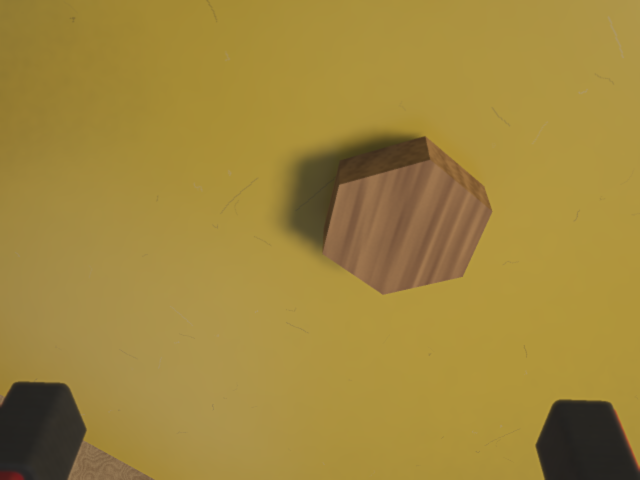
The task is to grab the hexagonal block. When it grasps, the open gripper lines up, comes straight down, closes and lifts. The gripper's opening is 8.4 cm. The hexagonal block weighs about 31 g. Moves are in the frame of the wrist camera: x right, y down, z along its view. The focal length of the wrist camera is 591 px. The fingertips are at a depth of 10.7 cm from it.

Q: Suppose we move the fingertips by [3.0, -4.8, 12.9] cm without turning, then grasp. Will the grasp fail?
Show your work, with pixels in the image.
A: Open fingertips: [284, 197] and [495, 203]
Their height above the table: 0.6 cm
Way in: clear.
The fingers overlap it by 1.1 cm from their tips.
Width at the pads: 6.0 cm
Once gripped, the pads press on it head-on.
Weight: about 31 g
Center of mass: [402, 220], 0.8 cm horizontally from the middle of where it's gripped
The pads can hold that.
Answer: No.
